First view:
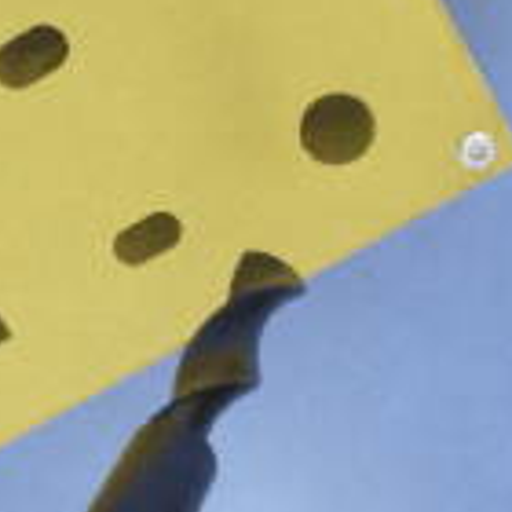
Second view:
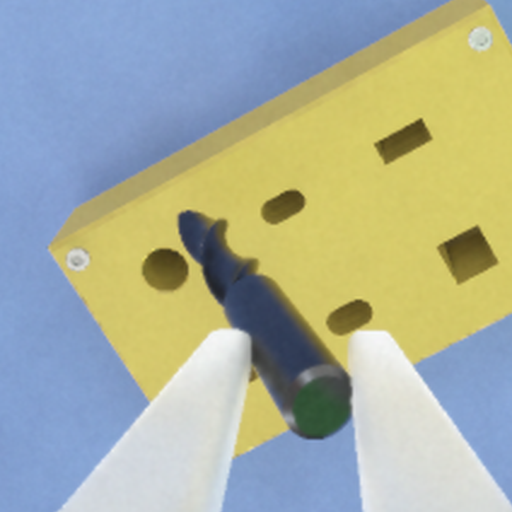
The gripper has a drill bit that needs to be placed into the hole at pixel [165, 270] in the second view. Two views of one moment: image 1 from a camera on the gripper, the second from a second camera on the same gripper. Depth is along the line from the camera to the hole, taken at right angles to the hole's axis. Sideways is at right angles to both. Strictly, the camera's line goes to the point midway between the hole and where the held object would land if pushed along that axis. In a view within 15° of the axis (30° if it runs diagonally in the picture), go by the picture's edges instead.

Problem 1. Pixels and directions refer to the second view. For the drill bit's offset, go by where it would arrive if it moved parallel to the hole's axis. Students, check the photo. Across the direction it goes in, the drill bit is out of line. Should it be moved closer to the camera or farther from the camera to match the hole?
Farther

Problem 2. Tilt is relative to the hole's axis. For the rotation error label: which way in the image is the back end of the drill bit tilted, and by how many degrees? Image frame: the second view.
Right, 15°

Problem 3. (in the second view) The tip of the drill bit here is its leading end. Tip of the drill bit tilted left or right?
Left

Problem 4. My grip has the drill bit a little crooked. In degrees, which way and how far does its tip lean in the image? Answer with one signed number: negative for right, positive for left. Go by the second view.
15°

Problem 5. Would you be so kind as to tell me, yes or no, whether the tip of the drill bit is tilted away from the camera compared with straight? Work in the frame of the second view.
Yes

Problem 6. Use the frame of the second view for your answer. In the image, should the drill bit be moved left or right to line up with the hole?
Left
